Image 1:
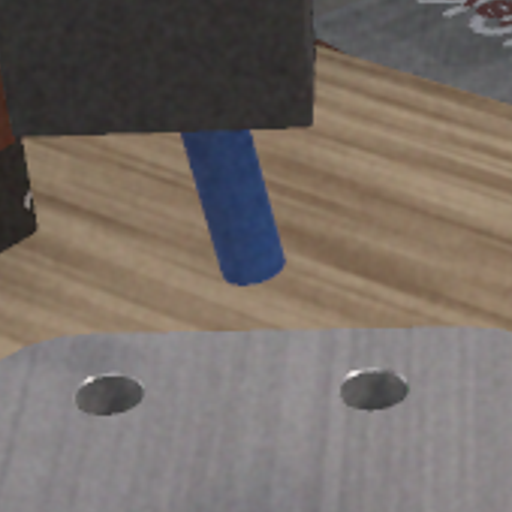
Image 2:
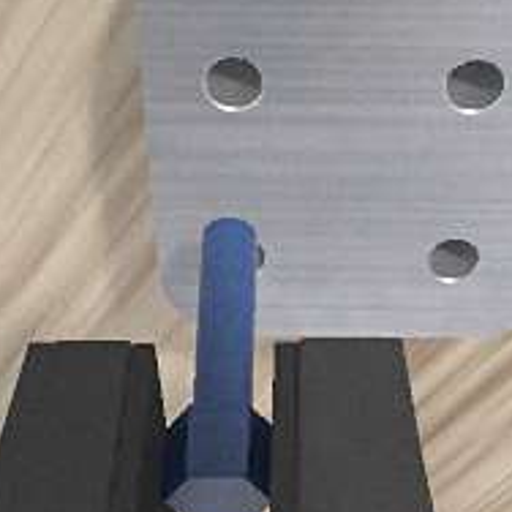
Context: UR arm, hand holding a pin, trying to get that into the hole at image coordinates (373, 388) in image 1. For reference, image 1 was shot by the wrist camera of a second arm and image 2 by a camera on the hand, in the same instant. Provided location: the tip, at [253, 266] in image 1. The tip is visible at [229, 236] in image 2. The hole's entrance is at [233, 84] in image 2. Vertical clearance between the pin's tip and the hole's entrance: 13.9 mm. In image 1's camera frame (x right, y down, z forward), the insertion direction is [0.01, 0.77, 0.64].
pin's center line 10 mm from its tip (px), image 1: [227, 173]
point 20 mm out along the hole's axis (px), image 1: [361, 208]
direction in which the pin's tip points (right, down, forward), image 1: [0.16, 0.76, 0.64]
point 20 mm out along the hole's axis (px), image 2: [226, 196]
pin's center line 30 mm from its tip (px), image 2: [220, 470]
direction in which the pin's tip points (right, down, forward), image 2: [0.00, -0.82, 0.57]
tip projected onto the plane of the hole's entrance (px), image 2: [234, 159]
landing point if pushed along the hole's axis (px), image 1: [266, 389]

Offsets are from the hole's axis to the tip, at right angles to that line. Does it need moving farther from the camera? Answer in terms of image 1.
No.

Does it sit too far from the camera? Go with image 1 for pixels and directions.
Yes.

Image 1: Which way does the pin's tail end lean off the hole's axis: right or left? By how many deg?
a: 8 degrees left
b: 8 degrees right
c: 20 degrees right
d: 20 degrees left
a

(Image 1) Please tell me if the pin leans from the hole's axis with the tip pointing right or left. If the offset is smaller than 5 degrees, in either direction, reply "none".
right

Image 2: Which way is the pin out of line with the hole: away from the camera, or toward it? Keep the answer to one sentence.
It is out of line away from the camera.

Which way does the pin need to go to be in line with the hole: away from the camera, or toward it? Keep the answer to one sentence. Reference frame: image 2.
It needs to go toward the camera.
